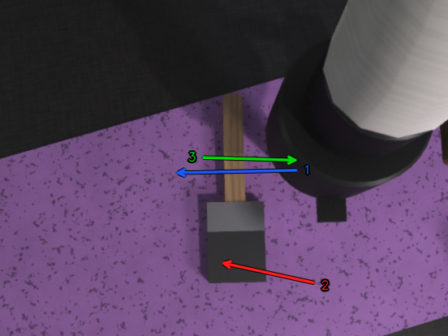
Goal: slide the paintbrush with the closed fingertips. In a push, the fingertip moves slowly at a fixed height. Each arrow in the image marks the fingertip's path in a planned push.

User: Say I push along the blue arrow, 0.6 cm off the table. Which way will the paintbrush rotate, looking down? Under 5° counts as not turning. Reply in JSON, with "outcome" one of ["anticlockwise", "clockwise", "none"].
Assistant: {"outcome": "anticlockwise"}
